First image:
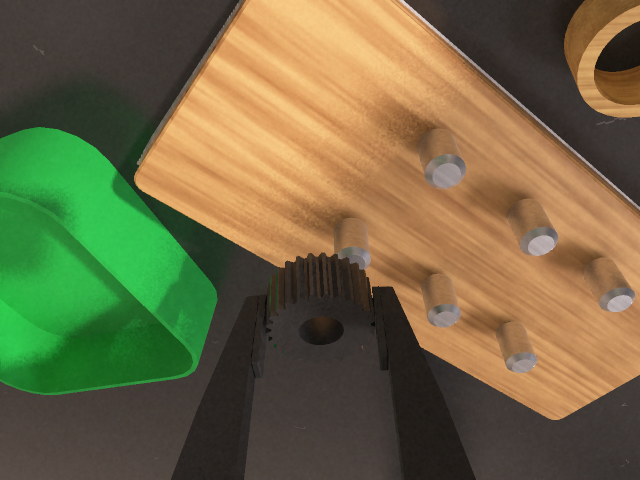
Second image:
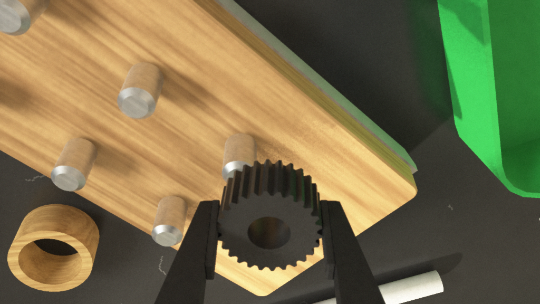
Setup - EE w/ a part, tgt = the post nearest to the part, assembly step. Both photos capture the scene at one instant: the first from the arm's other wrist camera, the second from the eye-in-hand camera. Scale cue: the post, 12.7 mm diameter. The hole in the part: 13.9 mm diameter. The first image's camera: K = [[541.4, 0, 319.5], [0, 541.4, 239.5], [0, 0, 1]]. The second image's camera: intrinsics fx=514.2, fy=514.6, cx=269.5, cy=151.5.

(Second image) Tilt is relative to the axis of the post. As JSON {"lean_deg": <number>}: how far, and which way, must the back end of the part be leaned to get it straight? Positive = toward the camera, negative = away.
{"lean_deg": -5}

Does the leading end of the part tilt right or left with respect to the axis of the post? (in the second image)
Right

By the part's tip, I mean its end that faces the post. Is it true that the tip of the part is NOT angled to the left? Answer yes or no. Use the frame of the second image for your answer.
yes
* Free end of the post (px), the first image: (352, 264)
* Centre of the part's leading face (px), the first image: (318, 289)
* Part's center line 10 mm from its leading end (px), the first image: (320, 313)
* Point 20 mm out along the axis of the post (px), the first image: (355, 305)
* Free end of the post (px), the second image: (238, 177)
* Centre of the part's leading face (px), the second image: (271, 199)
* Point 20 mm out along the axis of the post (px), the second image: (235, 216)
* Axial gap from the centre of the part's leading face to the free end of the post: 12 mm
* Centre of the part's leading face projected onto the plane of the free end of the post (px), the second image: (270, 177)
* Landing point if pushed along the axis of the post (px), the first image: (318, 266)

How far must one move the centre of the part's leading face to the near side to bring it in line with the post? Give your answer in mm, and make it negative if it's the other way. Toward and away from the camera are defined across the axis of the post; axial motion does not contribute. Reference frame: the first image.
1

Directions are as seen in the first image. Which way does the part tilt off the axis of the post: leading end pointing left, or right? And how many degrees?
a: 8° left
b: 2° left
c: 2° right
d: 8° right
b

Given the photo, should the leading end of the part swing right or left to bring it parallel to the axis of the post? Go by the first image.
Right
